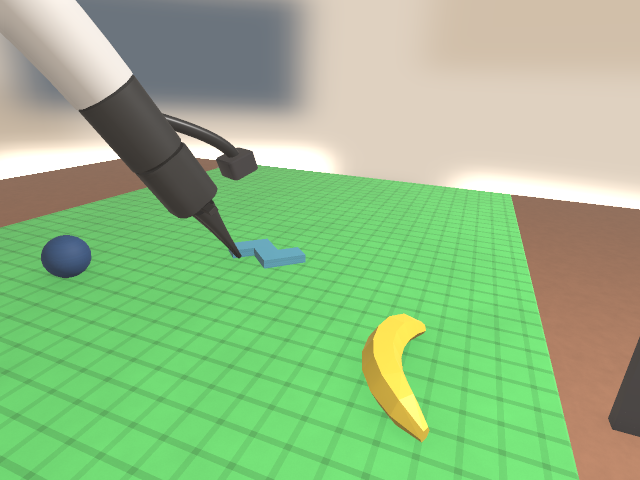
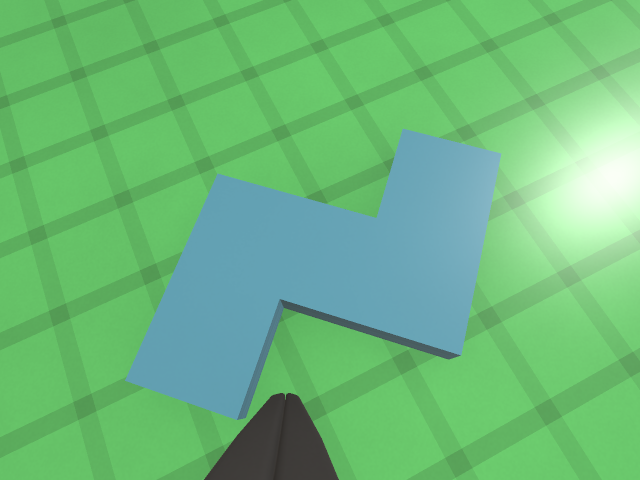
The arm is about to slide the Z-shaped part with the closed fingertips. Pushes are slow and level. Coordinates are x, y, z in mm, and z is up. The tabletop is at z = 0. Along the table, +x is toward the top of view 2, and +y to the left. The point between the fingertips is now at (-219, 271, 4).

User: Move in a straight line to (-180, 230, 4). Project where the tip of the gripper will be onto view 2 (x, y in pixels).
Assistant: (443, 244)

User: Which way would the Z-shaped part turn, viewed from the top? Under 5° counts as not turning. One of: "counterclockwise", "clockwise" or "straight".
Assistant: counterclockwise
